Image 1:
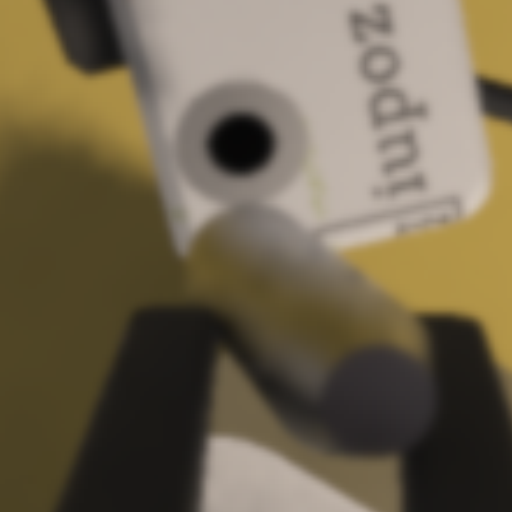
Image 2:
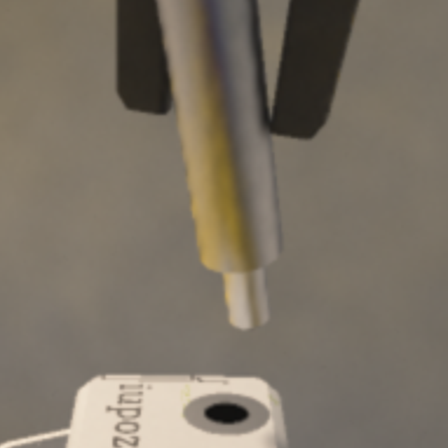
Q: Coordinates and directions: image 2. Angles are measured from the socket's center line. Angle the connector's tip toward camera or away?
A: toward

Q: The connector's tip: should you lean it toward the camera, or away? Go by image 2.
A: toward

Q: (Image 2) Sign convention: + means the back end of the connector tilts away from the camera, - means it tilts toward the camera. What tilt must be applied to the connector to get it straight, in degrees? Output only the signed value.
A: +13

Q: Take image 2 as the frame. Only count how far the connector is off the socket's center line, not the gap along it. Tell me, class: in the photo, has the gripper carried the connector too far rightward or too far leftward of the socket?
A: It has carried it too far rightward.

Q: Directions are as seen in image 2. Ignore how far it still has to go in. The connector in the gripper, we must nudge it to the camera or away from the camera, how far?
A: To the camera, 3.7 mm.

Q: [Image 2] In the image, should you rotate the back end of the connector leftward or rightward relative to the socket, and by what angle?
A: Rightward, 9°
